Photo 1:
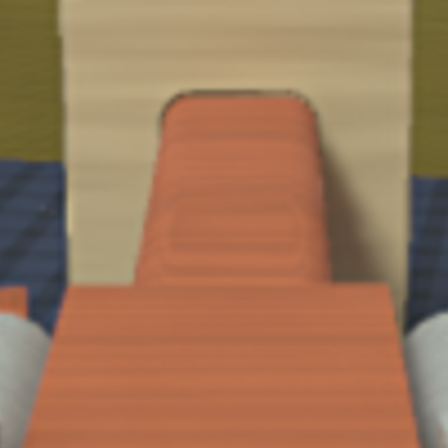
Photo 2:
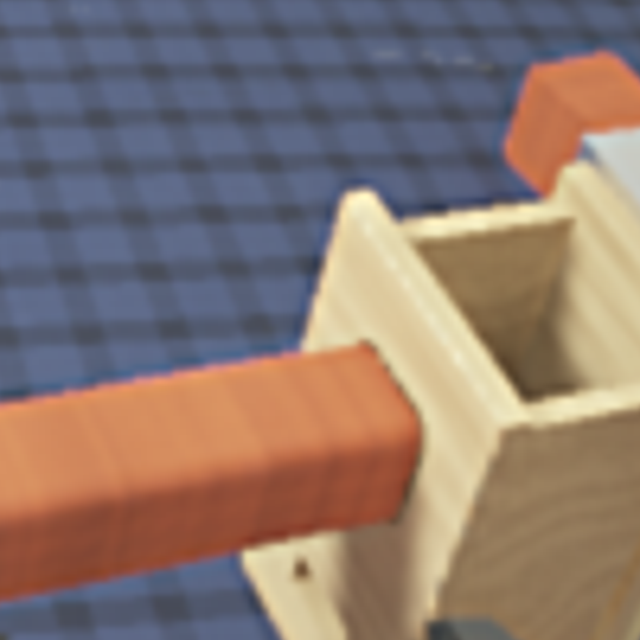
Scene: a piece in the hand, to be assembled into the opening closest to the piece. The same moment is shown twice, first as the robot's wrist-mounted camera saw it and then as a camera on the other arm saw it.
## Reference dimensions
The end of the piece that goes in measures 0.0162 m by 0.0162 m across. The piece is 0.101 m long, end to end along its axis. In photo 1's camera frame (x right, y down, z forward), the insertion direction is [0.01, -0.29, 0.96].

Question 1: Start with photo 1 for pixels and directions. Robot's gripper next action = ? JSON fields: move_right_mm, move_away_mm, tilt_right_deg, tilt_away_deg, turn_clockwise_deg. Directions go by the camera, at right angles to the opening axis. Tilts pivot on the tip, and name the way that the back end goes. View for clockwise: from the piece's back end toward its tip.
{"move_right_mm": 0.0, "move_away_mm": 0.1, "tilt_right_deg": 0, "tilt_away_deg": 0, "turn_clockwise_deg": 0}
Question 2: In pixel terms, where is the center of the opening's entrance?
(239, 168)
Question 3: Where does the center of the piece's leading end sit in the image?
(239, 168)
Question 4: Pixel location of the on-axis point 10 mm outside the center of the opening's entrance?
(238, 195)
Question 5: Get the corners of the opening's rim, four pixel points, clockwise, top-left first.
(161, 94), (316, 93), (316, 241), (164, 242)
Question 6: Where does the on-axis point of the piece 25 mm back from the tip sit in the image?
(237, 239)
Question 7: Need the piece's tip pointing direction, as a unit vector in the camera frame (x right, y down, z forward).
[0.01, -0.29, 0.96]
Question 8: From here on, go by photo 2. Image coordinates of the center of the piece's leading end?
(378, 431)
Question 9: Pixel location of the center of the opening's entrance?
(379, 431)
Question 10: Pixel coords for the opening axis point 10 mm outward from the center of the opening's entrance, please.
(300, 446)
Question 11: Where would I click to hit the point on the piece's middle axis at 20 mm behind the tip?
(218, 462)
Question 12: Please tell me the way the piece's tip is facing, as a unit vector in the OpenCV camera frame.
[0.95, -0.18, 0.26]
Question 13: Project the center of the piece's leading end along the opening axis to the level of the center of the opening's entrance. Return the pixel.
(379, 431)
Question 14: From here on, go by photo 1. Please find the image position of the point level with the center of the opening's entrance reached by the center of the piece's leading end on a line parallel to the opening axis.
(239, 167)
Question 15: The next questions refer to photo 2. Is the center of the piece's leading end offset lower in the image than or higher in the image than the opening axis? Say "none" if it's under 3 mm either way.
none
